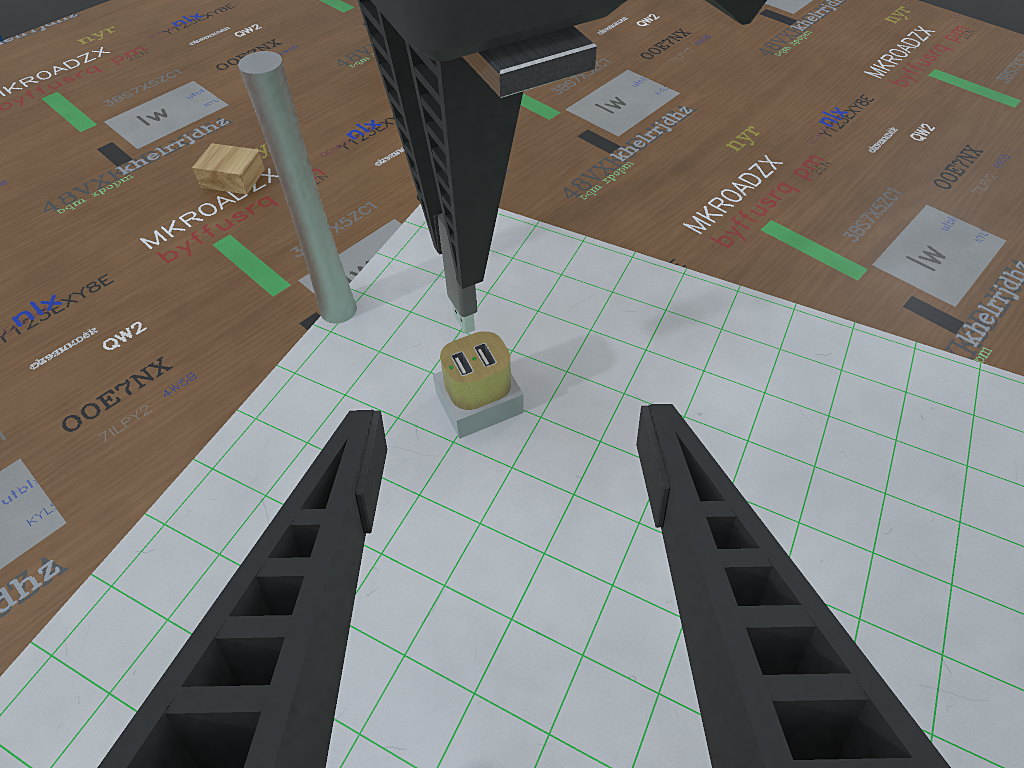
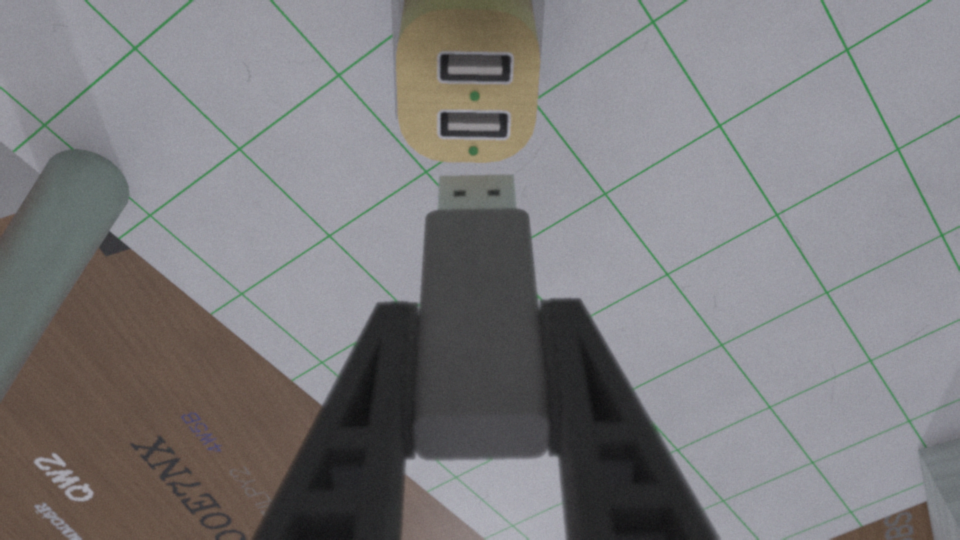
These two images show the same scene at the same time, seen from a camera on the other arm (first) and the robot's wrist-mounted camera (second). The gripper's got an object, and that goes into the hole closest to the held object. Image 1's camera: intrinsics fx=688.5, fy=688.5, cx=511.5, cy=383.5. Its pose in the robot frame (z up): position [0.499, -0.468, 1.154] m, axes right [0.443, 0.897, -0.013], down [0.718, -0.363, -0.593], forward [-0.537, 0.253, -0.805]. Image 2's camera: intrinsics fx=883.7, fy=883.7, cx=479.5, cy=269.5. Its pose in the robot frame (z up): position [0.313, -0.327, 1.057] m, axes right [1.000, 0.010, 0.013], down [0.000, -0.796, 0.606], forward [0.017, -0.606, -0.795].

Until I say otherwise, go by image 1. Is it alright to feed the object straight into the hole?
No. Roll the object 2 degrees clockwise, as seen from its rear end. Shift the object 2.9 mm left and 0.8 mm toward the camera. Then slide it straight in.
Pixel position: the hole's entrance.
[462, 363]
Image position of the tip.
[464, 322]
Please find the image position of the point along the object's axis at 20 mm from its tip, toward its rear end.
[461, 289]
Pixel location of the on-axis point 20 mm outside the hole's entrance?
[458, 334]
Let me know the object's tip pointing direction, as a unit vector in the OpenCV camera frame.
[0.01, 0.59, 0.80]
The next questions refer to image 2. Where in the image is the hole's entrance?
[474, 124]
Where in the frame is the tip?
[476, 186]
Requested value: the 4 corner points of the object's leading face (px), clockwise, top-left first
[438, 174], [513, 173], [513, 197], [440, 198]
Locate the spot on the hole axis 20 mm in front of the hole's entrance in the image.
[474, 181]
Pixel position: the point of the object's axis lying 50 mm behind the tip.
[481, 413]
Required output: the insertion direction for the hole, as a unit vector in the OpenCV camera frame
[-0.01, -0.61, 0.80]
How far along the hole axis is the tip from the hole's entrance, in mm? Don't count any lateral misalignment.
26.4 mm
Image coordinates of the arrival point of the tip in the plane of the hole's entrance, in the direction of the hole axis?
[475, 110]
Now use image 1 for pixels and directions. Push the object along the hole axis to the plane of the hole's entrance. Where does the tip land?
[468, 361]
